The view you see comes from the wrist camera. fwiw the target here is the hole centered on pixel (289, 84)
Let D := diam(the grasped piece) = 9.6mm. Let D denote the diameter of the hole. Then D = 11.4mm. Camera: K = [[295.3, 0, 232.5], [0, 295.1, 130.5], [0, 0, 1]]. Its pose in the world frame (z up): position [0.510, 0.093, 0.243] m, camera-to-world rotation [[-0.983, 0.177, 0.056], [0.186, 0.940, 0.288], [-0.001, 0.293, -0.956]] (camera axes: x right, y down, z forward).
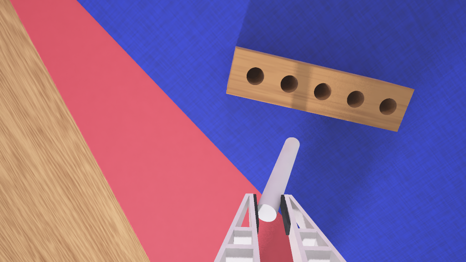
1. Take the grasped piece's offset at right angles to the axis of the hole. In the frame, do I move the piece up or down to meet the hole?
up
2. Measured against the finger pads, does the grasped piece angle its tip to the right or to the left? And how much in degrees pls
19° right
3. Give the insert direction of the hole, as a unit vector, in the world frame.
[0.00, 0.00, -1.00]
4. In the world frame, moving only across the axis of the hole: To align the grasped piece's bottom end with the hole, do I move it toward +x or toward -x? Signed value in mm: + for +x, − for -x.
-5.1
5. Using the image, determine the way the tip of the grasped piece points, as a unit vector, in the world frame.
[-0.35, -0.06, -0.93]
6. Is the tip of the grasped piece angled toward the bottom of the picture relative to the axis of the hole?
No
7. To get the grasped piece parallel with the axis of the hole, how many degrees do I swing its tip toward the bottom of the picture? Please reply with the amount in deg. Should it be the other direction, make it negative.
7
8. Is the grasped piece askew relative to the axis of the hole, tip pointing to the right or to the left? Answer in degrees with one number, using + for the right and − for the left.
20
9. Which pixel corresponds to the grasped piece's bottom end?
(292, 143)
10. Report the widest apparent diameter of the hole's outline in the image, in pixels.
18
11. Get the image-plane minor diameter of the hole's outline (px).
17
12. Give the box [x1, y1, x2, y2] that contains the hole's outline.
[280, 75, 298, 92]
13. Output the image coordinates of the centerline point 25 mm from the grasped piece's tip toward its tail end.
(285, 162)
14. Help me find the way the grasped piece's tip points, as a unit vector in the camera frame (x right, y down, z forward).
[0.34, -0.40, 0.85]
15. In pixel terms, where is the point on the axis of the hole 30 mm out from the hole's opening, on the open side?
(299, 91)
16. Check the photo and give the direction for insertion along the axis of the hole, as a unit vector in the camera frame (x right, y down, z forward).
[0.00, -0.29, 0.96]
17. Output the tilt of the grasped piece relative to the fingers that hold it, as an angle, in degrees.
19
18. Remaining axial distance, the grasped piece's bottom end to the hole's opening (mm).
Can't tell exactly from nearly end-on: probably 2 to 22 mm. A side view would help.
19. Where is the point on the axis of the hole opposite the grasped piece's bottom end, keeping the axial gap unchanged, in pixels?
(292, 86)
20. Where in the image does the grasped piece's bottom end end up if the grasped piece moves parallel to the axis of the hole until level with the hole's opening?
(288, 138)
